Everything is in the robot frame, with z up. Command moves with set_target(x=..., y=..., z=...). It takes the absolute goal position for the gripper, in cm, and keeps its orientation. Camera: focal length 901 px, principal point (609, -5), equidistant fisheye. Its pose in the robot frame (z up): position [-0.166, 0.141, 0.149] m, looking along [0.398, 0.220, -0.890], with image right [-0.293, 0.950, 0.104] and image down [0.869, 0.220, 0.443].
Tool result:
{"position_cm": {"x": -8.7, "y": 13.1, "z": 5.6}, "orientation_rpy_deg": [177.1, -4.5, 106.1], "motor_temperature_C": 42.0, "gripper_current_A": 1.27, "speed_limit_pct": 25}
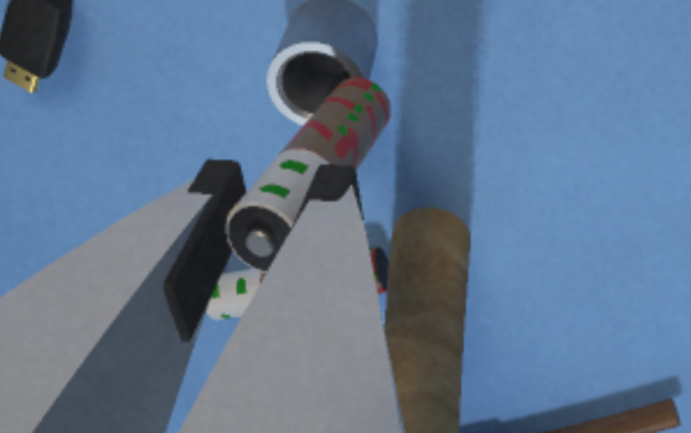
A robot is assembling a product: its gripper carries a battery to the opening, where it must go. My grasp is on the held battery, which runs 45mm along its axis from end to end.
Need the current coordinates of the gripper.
{"x": -8.7, "y": 13.1, "z": 5.6}
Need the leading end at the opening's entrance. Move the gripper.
set_target(x=-8.5, y=12.2, z=5.0)
